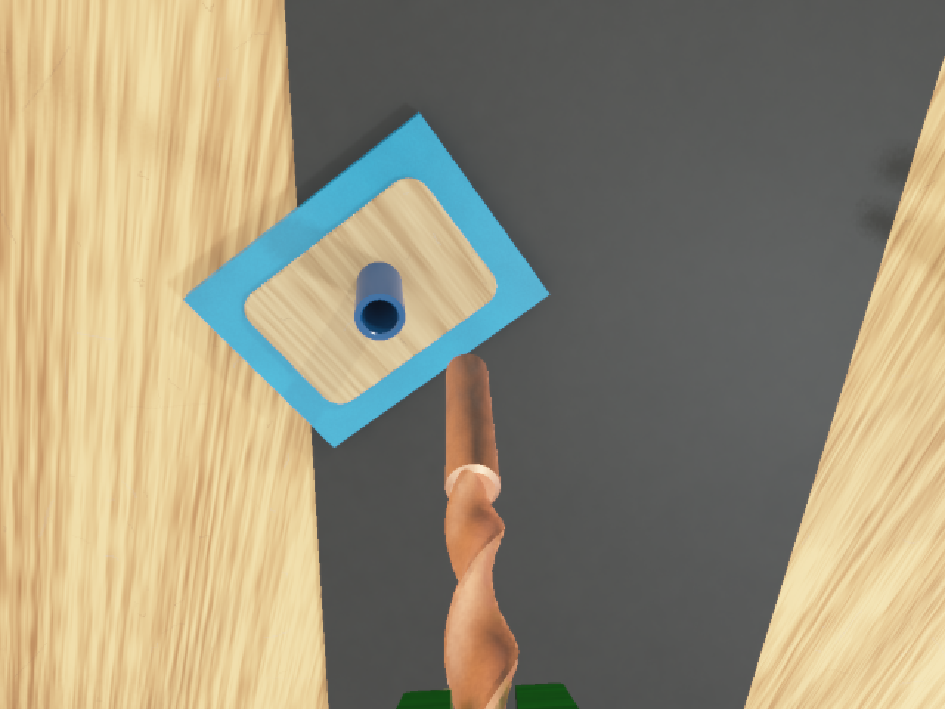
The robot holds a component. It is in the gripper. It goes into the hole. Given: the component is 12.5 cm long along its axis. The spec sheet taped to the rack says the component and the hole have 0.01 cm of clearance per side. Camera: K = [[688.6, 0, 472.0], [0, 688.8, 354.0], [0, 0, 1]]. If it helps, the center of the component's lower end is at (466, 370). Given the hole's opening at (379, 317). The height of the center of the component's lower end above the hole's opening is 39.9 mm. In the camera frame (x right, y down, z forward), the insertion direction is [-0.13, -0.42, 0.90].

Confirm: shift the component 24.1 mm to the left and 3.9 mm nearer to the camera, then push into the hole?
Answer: No. Swing the component's back end 6 degrees to the right, pivoting on its leading end. Then make that move, and guide it straight in.
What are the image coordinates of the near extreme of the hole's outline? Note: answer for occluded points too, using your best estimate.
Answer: (377, 300)
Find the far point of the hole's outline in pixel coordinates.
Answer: (382, 333)
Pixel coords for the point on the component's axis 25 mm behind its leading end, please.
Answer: (469, 415)
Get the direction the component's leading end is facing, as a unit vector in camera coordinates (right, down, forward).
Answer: [-0.03, -0.43, 0.90]
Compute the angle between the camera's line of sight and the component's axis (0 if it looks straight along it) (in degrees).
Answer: 27
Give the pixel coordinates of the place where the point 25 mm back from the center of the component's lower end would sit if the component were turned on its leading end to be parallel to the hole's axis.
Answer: (478, 414)
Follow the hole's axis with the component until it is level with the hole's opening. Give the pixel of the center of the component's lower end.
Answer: (452, 318)
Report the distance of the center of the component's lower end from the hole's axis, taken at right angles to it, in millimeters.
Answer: 24.4
